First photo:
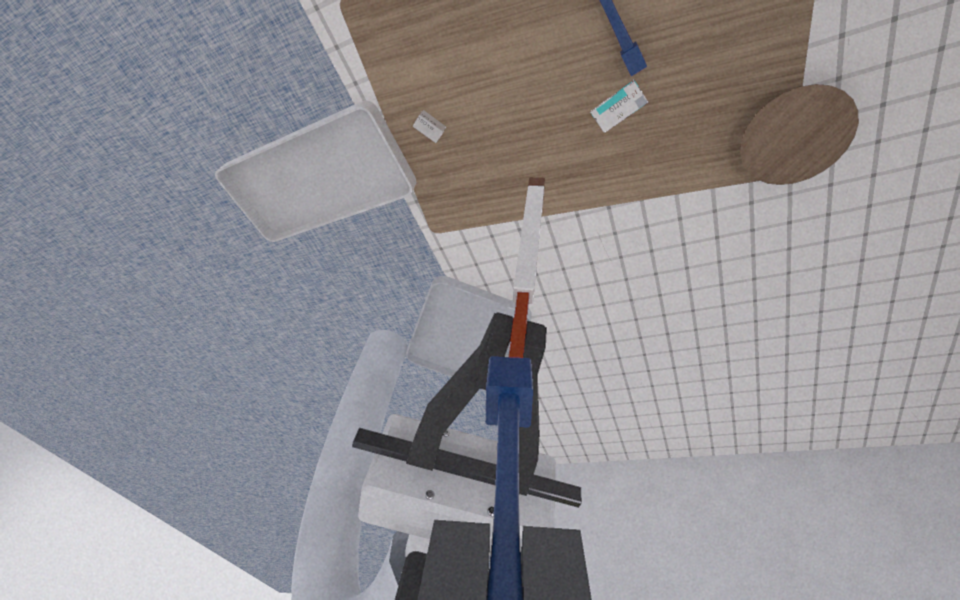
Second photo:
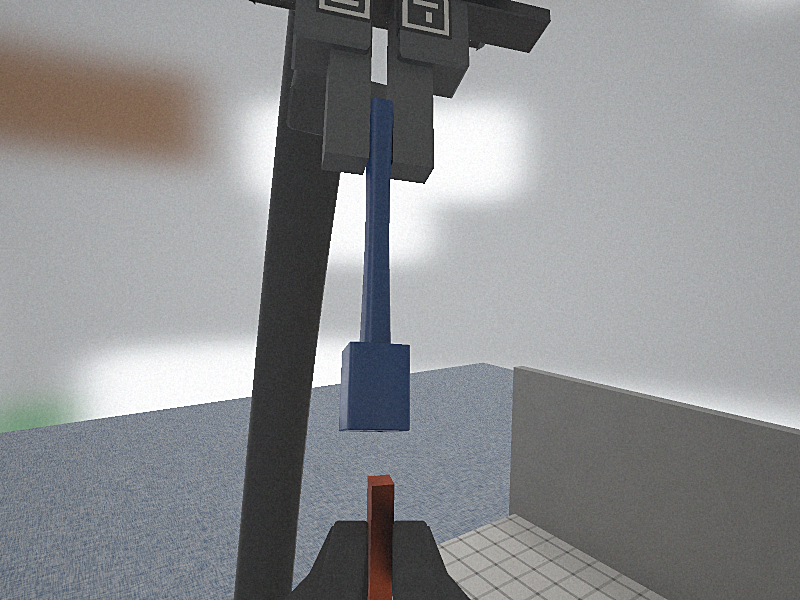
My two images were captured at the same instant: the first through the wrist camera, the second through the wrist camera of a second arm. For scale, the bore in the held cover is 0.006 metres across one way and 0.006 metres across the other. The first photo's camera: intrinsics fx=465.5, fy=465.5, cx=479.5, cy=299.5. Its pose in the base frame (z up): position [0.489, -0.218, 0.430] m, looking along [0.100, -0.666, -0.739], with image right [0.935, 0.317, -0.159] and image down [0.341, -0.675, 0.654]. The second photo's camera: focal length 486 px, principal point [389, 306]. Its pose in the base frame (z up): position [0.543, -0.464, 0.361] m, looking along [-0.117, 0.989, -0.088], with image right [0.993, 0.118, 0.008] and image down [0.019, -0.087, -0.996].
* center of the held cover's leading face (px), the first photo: [509, 375]
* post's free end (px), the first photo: [515, 359]
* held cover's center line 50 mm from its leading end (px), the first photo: [507, 468]
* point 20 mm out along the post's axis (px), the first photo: [510, 401]
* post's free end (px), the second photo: [380, 480]
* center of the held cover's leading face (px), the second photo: [372, 431]
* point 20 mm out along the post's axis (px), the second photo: [382, 399]
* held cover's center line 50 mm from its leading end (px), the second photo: [376, 243]
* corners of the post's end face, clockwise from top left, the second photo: [367, 476], [389, 474], [394, 484], [371, 486]
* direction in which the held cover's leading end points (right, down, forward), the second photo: [-0.01, 0.96, -0.28]
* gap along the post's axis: 11.0 mm
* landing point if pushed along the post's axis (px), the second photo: [372, 474]
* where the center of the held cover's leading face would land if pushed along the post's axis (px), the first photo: [512, 353]

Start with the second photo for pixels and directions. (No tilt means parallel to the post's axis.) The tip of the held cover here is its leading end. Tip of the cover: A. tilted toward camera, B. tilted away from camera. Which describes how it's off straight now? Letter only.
A

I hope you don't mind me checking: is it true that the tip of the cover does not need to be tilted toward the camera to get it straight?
Yes

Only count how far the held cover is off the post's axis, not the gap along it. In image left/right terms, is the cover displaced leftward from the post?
Yes

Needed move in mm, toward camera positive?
3.2 mm

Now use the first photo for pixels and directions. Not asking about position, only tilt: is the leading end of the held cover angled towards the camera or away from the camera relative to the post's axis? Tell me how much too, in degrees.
away, 21°

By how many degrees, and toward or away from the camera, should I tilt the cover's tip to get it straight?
21 degrees, toward the camera.

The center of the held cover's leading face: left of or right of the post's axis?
left
